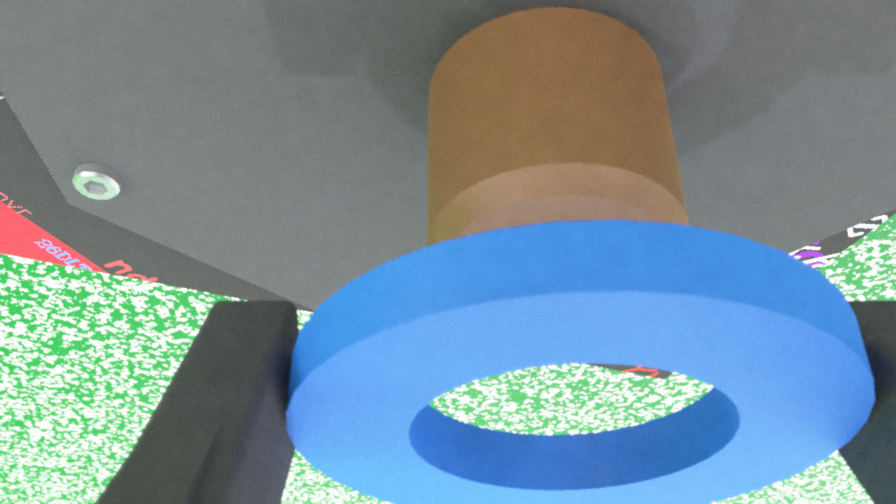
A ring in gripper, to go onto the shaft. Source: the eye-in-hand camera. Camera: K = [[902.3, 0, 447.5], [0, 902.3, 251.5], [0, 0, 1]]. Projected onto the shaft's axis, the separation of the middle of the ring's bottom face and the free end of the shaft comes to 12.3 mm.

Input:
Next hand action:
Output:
It's lined up and straight, so slide it straight on.
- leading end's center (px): (566, 375)
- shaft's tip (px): (557, 261)
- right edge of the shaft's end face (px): (670, 253)
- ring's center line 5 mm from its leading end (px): (570, 426)
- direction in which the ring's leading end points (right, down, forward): [0.00, -0.83, 0.55]
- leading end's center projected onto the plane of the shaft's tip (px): (557, 261)
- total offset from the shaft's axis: 0.0 mm
